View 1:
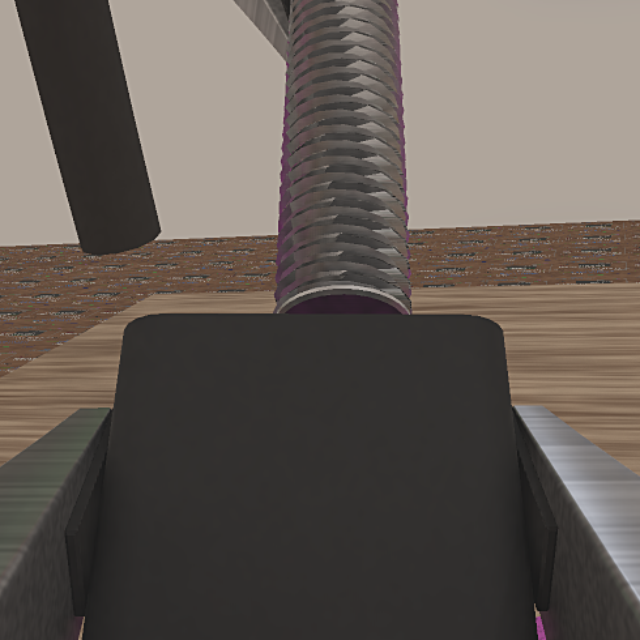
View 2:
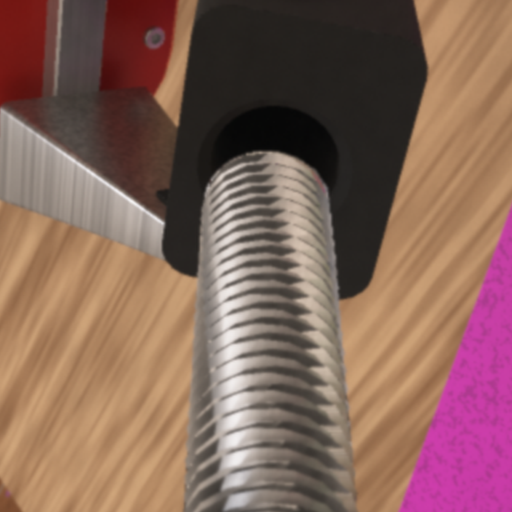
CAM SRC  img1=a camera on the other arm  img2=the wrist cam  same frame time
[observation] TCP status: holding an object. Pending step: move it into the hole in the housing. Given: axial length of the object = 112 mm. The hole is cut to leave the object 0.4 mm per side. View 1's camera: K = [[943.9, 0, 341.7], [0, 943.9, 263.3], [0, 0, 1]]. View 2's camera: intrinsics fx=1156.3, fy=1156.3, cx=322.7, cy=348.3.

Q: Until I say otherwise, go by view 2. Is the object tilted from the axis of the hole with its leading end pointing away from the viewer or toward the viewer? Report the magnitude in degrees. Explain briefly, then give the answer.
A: Leading end at (266, 203)
50 mm back along its center line: (269, 414)
If it were straight, that would be at (255, 409)
The difference has a component of 4.5 px away from the viewer
At about 6.24 px/mm, that's 4.5 / 6.24 = 0.7 mm
Its rear end leans asin(0.7 / 50) = 1° that way, so its leading end points toward the viewer
So: 1° toward

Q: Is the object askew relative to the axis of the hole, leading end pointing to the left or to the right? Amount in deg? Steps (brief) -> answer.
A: Leading end at (266, 203)
50 mm back along its center line: (269, 414)
If it were straight, that would be at (255, 409)
The difference has a component of 13.7 px to the right
At about 8.19 px/mm, that's 13.7 / 8.19 = 1.7 mm
Its rear end leans asin(1.7 / 50) = 2° that way, so its leading end points to the left
So: 2° left

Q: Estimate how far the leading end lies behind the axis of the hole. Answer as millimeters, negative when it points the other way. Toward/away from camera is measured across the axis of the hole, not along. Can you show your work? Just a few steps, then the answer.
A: View 2: leading end at (266, 203), hole at (275, 171)
View 1: leading end at (343, 329), hole at (325, 372)
Let g be the gap along the axis, d the offset away from view 2's camera, and s the offset to the right in view 2
s ≈ -1.2 mm
In view 2 it looks 5.1 mm out along the axis: 0.48 g + 0.88 d + 0.01 s = 5.1
In view 1 it looks 6.0 mm out along the axis: 0.9 g - 0.06 d - 0.44 s = 6.0
Solving: g = 6.2 mm, d = 2.4 mm
So: 2.4

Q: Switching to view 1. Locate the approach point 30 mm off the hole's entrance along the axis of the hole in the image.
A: (325, 197)

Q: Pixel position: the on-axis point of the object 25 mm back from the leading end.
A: (343, 191)

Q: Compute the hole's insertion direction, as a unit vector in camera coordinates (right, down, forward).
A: [0.01, 0.84, -0.55]

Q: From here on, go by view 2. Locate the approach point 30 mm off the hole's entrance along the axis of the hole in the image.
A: (270, 275)

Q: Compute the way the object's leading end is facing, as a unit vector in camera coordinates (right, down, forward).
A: [-0.05, -0.62, 0.79]

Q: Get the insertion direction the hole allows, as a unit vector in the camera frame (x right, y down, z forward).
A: [-0.01, -0.60, 0.80]

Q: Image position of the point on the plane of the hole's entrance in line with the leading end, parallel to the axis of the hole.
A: (267, 183)

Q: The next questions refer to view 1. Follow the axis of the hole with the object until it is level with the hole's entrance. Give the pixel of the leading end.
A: (343, 370)

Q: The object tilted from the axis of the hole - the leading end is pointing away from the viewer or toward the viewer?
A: Toward

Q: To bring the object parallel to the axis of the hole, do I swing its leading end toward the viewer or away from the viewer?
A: Away
